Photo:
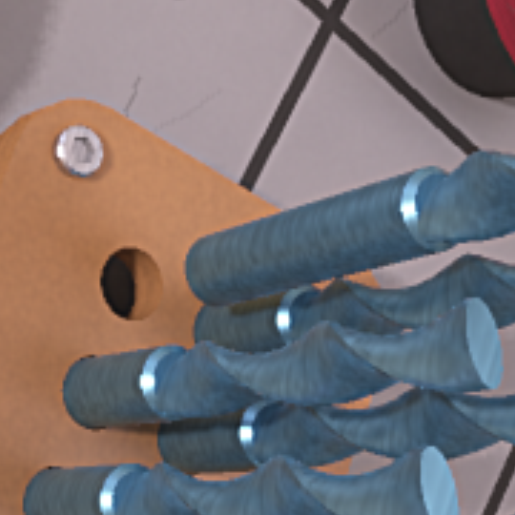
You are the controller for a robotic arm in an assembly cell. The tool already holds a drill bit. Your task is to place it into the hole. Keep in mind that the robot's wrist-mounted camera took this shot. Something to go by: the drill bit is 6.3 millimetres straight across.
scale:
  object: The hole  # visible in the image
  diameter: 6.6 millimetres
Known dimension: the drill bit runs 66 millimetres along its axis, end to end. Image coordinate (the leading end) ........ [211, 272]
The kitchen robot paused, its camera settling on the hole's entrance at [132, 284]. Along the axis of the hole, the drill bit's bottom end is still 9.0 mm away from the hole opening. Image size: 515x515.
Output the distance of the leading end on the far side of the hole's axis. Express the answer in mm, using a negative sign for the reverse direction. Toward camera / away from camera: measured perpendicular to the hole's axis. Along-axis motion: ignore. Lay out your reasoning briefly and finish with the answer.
Leading end at [211, 272], hole at [132, 284]
Gap along the axis ≈ 9.0 mm
Pushed straight in, it lands at [154, 284]
Its miss has a component of 22.2 px away from the camera
Scale that way ≈ 9.31 px/mm
Offset = 22.2 / 9.31 = 2.4 mm
=> 2.4
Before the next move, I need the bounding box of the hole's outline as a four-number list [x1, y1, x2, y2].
[100, 247, 163, 321]
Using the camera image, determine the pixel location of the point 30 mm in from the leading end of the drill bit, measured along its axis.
[442, 207]
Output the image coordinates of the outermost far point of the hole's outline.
[162, 277]
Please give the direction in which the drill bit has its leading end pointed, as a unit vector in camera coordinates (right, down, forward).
[-0.51, 0.05, 0.86]
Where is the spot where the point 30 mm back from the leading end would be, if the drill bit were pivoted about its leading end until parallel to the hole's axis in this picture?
[445, 222]
